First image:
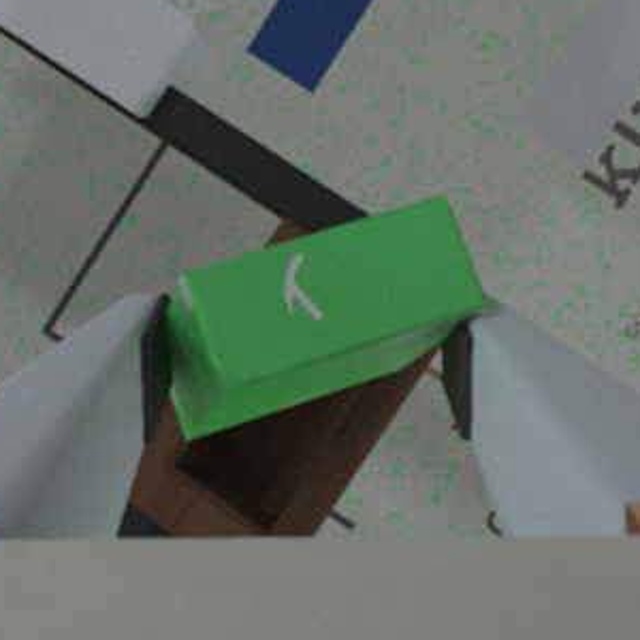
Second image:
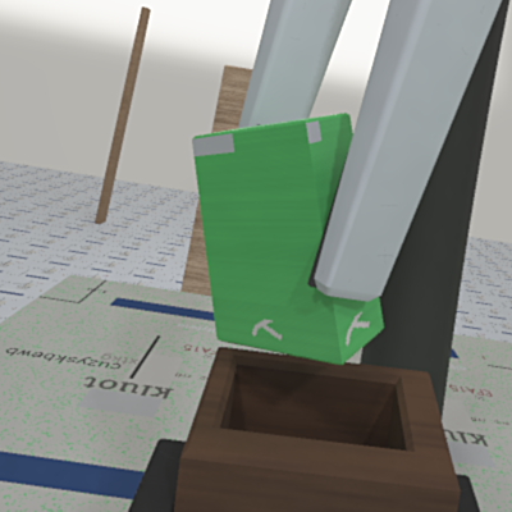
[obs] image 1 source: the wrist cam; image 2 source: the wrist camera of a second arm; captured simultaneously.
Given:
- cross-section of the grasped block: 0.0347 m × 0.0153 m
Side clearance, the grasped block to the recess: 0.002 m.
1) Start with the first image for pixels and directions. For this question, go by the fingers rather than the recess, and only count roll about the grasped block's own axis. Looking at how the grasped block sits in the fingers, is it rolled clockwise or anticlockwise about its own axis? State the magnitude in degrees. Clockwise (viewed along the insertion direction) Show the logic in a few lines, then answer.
Across its leading end, its midline runs from [262, 314] to [292, 401]
Square in the fingers, that would run from [277, 312] to [277, 403]
So it's rolled about 19° anticlockwise
So: Anticlockwise, 19°
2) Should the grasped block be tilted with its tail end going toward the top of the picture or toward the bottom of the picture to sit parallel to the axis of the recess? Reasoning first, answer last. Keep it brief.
Leading end at [277, 357]
30 mm back along its center line: [314, 317]
If it were straight, that would be at [242, 347]
The difference has a component of 30.2 px toward the top of the picture
At about 7.62 px/mm, that's 30.2 / 7.62 = 4.0 mm
Its tail end leans asin(4.0 / 30) = 8° that way, so its leading end points toward the bottom of the picture
So: Down
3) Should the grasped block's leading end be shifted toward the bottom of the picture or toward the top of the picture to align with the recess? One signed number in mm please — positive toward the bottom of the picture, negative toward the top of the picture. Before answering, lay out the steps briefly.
Leading end at [277, 357], recess at [285, 400]
Gap along the axis ≈ 15.7 mm
Pushed straight in, it lands at [292, 362]
Its miss has a component of 38.7 px toward the top of the picture
Scale that way ≈ 6.14 px/mm
Offset = 38.7 / 6.14 = 6.3 mm
So: 6.3
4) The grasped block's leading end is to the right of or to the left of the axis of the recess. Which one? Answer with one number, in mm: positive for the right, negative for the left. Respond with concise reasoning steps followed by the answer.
Leading end at [277, 357], recess at [285, 400]
Gap along the axis ≈ 15.7 mm
Pushed straight in, it lands at [292, 362]
Its miss has a component of 7.2 px to the right
Scale that way ≈ 6.06 px/mm
Offset = 7.2 / 6.06 = 1.2 mm
So: 1.2
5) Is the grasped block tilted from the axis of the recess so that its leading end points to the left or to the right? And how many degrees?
Left, 18°
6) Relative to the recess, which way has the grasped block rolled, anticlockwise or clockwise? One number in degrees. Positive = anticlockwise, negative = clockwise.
-36
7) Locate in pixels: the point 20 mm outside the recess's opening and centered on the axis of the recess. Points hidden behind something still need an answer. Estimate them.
[265, 398]
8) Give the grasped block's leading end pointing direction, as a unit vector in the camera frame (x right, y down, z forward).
[-0.16, 0.23, 0.96]
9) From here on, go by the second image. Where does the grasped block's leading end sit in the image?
[298, 336]
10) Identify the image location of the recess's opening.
[315, 399]
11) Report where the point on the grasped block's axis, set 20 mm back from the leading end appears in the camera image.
[284, 242]
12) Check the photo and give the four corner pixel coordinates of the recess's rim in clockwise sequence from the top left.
[237, 359], [396, 378], [407, 445], [220, 422]
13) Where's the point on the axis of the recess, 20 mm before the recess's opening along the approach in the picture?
[327, 314]
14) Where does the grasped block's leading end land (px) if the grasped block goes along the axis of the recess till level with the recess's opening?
[288, 404]
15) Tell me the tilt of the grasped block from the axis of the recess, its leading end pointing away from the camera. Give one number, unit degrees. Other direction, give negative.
-10
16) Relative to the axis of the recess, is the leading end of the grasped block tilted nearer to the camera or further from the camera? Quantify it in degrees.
Nearer, 10°
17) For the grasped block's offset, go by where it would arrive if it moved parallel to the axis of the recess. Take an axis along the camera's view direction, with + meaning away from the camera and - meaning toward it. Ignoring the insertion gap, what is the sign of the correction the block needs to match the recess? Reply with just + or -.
+
